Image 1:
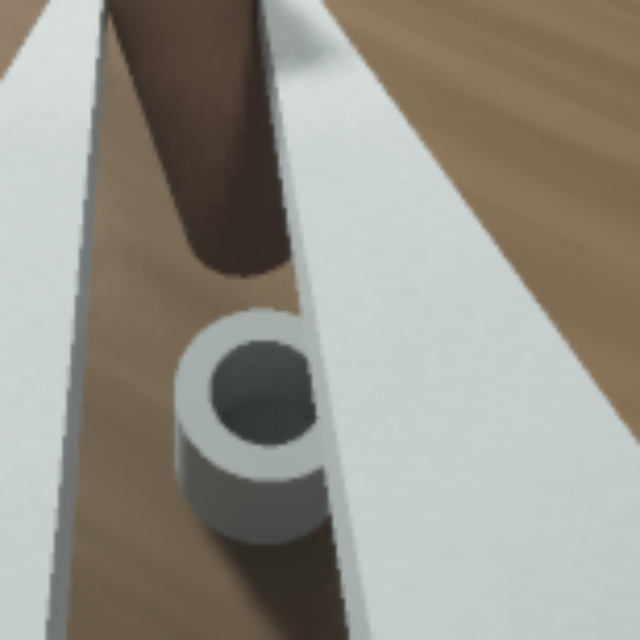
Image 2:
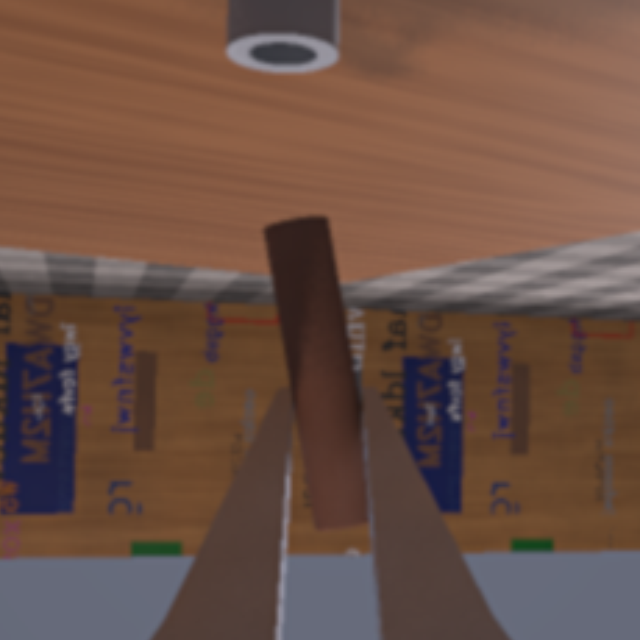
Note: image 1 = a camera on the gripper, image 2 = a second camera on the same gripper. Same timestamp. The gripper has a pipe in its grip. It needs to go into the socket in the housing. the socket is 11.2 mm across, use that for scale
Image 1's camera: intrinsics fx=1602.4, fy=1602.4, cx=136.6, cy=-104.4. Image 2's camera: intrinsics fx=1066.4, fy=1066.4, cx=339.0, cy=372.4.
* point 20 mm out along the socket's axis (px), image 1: x=275, y=283
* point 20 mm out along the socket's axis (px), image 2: x=280, y=177
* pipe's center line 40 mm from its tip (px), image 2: x=338, y=468
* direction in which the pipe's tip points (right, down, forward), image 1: [0.21, 0.69, 0.69]

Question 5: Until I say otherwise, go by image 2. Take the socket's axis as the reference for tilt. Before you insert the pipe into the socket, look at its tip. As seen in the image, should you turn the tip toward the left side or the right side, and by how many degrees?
The right side, 11.0 degrees

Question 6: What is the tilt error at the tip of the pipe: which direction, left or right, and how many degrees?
Left, 11.0°
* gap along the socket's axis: 27.2 mm
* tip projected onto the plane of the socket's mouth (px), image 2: x=299, y=58
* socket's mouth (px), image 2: x=282, y=54
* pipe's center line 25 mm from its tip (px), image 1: x=193, y=40
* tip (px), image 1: x=247, y=222

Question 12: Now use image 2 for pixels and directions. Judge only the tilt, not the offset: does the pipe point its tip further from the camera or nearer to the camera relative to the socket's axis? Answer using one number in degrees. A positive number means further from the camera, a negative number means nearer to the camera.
-0.1

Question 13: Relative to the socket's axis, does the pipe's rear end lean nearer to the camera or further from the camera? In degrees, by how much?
further, 0.1 deg
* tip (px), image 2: x=295, y=224

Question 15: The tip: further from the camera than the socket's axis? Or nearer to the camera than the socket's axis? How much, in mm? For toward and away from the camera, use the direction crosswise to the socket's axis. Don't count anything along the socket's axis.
further, 1.7 mm

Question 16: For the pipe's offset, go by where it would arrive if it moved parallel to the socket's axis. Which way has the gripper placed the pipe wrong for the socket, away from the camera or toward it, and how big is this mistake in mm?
Away from the camera, 1.7 mm.

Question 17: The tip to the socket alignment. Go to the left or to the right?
left

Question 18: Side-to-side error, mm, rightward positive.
2.7 mm
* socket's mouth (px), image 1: x=266, y=391
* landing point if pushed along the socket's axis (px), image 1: x=238, y=375
